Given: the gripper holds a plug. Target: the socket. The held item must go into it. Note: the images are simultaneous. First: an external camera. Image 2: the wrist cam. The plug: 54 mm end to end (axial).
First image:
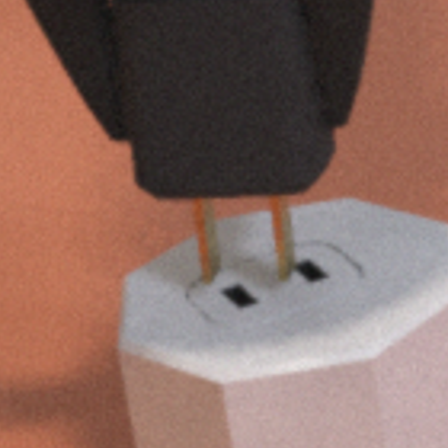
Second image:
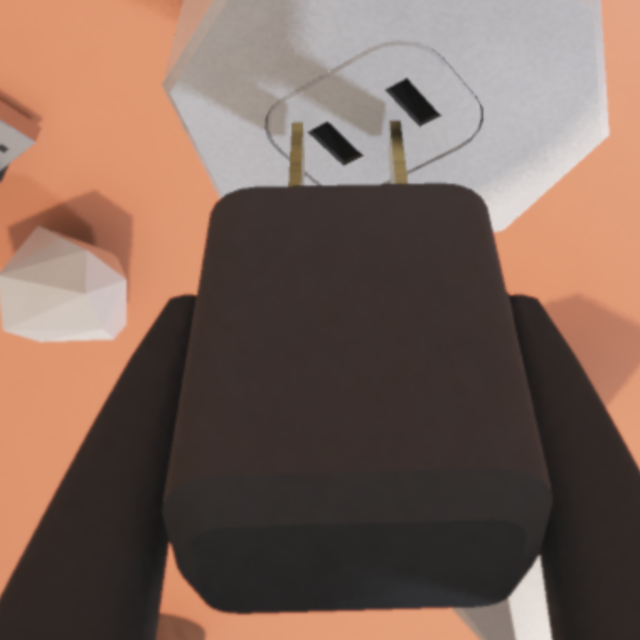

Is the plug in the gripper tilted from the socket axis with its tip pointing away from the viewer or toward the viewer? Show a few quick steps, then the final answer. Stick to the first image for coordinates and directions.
If it were straight, the plug would be seen about 63° from end-on
It's seen about 67° from end-on
Its rear end leans 67 - 63 = 4° away from the viewer, so its tip points toward the viewer
Answer: toward

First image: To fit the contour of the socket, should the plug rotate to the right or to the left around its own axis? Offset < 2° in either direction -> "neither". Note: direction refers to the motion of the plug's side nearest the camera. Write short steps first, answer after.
Across its tip, its midline runs from (208, 278) to (292, 275)
Matched to the socket, that would run from (210, 288) to (290, 264)
So it's rolled about 36° to the left
Answer: right

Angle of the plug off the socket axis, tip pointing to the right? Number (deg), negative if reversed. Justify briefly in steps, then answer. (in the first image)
Tip at (250, 276)
30 mm back along its center line: (229, 105)
If it were straight, that would be at (223, 111)
The difference has a component of 7.3 px to the right
At about 6.32 px/mm, that's 7.3 / 6.32 = 1.2 mm
Its rear end leans asin(1.2 / 30) = 2° that way, so its tip points to the left
Answer: -2

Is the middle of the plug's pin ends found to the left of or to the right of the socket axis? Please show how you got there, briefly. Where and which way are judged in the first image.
Tip at (250, 276), socket at (274, 283)
Gap along the axis ≈ 1.9 mm
Pushed straight in, it lands at (252, 286)
Its miss has a component of 23.0 px to the left
Scale that way ≈ 6.16 px/mm
Offset = 23.0 / 6.16 = 3.7 mm
Answer: left

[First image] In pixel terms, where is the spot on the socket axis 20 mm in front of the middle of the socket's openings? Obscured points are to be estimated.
(257, 174)

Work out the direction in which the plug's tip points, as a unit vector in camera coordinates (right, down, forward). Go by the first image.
[0.07, 0.96, 0.26]

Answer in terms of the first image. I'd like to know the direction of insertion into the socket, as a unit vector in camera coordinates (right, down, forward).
[0.09, 0.94, 0.34]

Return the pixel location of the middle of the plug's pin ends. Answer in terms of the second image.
(346, 138)

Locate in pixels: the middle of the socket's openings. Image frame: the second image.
(373, 123)

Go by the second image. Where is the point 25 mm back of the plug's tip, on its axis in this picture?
(350, 287)

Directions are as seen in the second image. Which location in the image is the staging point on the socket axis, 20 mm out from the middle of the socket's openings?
(378, 243)

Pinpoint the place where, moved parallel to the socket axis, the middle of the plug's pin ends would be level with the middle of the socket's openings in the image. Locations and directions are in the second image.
(346, 128)
